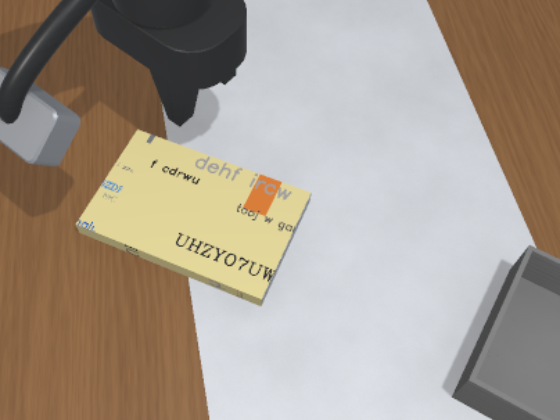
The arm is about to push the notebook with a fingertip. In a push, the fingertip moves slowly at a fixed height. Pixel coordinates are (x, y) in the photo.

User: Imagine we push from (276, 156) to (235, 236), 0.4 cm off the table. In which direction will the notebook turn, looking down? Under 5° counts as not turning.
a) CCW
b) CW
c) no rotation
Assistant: b
